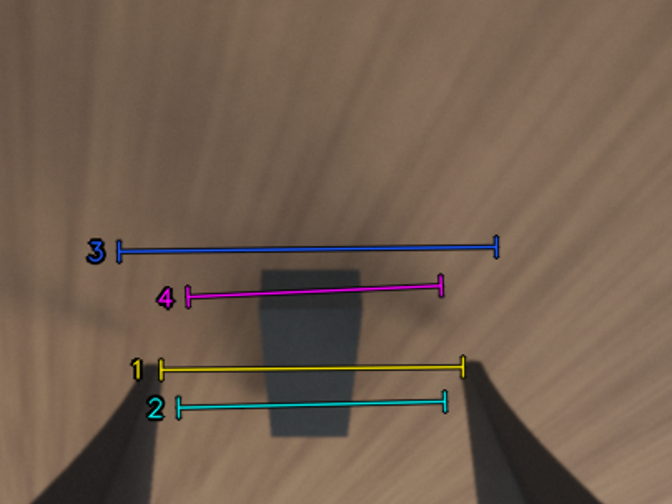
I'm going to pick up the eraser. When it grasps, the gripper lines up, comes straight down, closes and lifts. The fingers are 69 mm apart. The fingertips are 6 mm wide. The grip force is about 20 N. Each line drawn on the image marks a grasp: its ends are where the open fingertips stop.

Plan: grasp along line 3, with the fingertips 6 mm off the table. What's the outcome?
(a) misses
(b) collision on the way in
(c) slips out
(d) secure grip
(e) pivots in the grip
a
